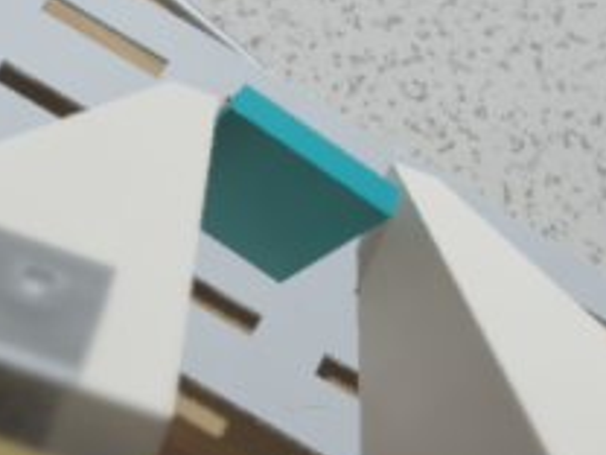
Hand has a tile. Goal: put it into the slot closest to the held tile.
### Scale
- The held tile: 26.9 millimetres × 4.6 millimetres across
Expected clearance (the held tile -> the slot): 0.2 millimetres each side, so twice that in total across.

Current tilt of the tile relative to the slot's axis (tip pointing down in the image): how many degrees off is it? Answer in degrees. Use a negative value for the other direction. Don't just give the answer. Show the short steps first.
Tip at (221, 229)
30 mm back along its center line: (278, 182)
If it were straight, that would be at (268, 161)
The difference has a component of 19.7 px down in the image
At about 6.18 px/mm, that's 19.7 / 6.18 = 3.2 mm
Its tail end leans asin(3.2 / 30) = 6° that way, so its tip points up in the image
Answer: -6
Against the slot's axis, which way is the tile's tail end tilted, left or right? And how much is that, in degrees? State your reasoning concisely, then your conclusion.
Tip at (221, 229)
30 mm back along its center line: (278, 182)
If it were straight, that would be at (268, 161)
The difference has a component of 9.7 px right
At about 6.48 px/mm, that's 9.7 / 6.48 = 1.5 mm
Its tail end leans asin(1.5 / 30) = 3° that way, so its tip points left
Answer: right, 3°
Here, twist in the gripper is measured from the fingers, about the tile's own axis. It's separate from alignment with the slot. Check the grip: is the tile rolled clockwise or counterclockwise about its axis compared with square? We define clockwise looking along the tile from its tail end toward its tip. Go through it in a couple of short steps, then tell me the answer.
Across its tip, its midline runs from (155, 185) to (286, 273)
Square in the fingers, that would run from (147, 199) to (292, 258)
So it's rolled about 12° clockwise
Answer: clockwise
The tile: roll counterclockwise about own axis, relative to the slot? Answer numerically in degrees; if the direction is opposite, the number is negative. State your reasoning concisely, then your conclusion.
Across its tip, its midline runs from (155, 185) to (286, 273)
Matched to the slot, that would run from (154, 186) to (286, 271)
So it's rolled about 1° clockwise
Answer: -1
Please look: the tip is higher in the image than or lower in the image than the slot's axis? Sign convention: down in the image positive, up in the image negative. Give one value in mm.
-2.1
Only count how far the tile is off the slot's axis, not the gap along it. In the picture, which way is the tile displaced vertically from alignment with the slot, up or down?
Up
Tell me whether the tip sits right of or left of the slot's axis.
left
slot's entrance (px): (195, 289)
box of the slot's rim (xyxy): [125, 242, 263, 337]
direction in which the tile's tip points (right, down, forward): [-0.33, 0.33, 0.88]
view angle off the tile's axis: 21°
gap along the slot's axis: 26.7 mm
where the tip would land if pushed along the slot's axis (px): (186, 277)
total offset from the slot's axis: 2.7 mm
